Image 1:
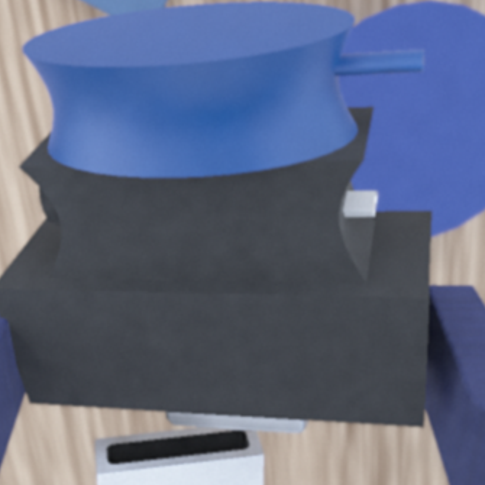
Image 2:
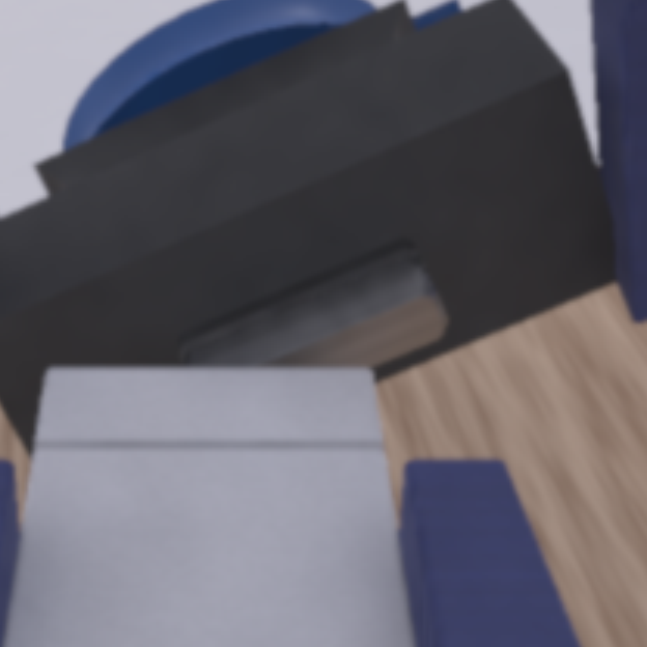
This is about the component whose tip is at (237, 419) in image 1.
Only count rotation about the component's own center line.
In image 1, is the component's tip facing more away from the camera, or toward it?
Away
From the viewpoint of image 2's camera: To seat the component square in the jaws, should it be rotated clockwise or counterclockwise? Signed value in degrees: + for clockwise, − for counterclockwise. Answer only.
12.1
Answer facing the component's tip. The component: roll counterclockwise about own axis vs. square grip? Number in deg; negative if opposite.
12.1
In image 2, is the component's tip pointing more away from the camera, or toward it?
Toward
